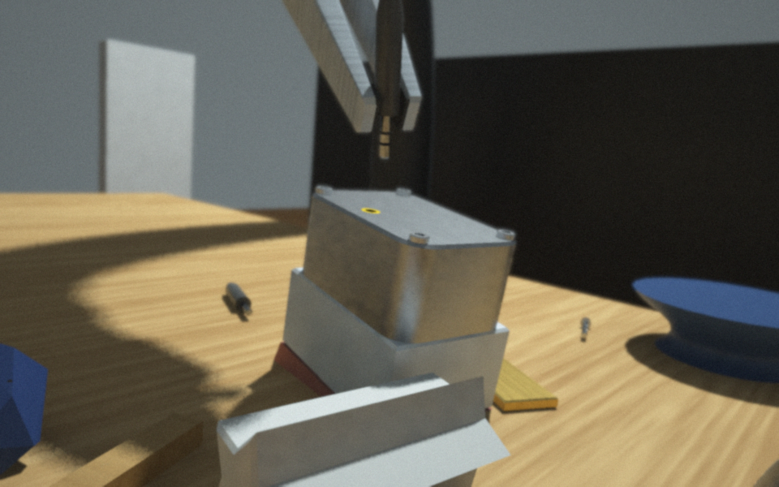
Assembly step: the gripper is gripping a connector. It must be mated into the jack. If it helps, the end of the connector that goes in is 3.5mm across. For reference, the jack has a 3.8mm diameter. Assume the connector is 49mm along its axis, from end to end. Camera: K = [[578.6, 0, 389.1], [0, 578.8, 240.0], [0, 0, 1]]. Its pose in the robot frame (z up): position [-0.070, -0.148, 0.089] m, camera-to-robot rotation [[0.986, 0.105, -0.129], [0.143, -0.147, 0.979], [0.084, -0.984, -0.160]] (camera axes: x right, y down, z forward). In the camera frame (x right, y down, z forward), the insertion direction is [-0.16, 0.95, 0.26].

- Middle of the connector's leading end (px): [384, 157]
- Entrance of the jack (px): [370, 210]
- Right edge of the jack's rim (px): [376, 211]
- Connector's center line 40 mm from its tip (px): [389, 24]
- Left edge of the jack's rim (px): [365, 210]
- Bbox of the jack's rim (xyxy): [365, 209, 376, 212]
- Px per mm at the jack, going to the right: 3.0
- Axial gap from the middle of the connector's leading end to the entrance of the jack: 19 mm
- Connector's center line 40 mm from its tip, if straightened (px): [406, 26]
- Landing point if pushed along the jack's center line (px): [375, 215]
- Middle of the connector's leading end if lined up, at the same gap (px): [379, 154]

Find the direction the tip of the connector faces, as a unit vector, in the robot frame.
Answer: [0.01, 0.26, -0.97]

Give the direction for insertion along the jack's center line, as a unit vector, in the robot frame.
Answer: [-0.09, 0.10, -0.99]

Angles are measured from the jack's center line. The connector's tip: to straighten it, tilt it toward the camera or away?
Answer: Toward, by 9°.

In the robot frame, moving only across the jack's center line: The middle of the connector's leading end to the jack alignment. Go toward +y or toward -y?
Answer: +y

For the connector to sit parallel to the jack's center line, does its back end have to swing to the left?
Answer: No

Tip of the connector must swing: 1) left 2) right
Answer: 1

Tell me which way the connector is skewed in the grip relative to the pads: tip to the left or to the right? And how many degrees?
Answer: 0°

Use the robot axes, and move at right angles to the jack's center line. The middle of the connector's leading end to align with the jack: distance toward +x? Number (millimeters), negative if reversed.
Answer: -3

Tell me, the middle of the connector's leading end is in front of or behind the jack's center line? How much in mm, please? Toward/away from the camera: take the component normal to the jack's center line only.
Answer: In front, 5 mm
